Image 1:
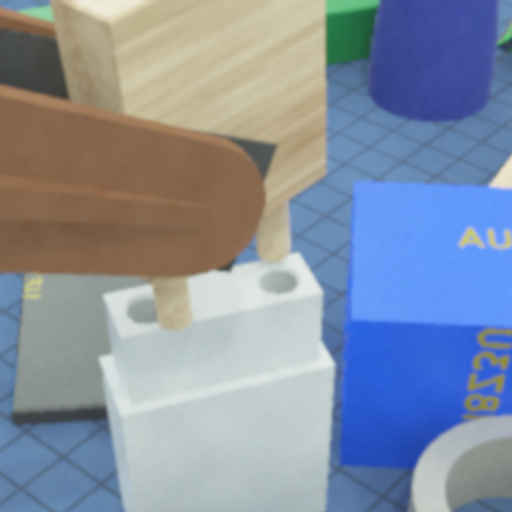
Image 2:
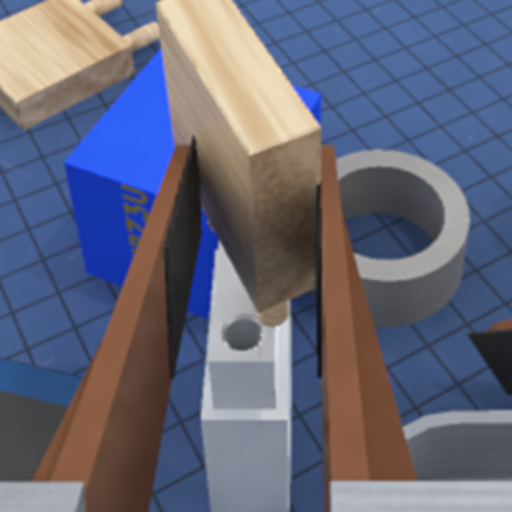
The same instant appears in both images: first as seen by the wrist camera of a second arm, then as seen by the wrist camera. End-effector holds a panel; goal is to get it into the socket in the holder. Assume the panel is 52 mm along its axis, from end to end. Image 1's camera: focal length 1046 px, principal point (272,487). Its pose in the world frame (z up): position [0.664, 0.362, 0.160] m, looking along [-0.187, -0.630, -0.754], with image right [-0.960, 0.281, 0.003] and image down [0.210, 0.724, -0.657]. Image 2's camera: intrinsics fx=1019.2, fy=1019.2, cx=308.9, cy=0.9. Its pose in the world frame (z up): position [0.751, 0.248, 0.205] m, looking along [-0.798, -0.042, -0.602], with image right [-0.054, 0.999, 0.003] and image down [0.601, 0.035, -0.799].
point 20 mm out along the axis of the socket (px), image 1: (208,184)
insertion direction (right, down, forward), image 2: [0.00, 0.80, 0.60]

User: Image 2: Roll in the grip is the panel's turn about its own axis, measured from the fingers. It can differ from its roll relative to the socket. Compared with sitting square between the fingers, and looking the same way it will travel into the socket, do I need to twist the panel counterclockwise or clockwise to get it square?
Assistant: clockwise

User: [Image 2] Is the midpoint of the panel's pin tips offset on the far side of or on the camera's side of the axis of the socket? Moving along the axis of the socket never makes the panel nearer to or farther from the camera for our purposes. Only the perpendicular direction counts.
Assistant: far side

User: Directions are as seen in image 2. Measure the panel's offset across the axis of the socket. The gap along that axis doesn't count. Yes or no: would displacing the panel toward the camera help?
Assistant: Yes

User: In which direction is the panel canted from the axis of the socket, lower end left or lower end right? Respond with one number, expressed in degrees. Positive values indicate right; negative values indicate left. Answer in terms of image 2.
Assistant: 1

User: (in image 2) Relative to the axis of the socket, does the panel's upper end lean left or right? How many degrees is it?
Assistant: left, 1 degree
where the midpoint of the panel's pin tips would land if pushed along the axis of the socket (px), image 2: (247,269)
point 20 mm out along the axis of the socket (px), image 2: (242,204)
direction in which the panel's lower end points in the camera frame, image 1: [0.05, 0.65, 0.76]
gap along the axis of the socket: 0.8 mm
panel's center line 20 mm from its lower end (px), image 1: (215,178)
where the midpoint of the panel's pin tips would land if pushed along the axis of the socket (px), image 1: (226,290)
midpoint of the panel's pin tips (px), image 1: (226,287)
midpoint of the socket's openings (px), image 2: (246,279)

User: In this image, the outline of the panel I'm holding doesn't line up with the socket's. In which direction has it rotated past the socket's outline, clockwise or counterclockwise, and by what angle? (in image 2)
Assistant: Counterclockwise, 27°.

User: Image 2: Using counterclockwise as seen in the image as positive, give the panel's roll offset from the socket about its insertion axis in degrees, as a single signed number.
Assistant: 27
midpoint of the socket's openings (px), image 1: (213,293)

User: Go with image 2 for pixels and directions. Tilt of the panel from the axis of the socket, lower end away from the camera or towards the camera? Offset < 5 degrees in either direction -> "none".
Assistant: none

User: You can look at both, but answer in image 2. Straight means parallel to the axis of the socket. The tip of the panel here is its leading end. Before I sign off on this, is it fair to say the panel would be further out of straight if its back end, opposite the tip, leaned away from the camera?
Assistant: No
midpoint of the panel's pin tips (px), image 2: (246,267)
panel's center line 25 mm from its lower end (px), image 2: (240,177)
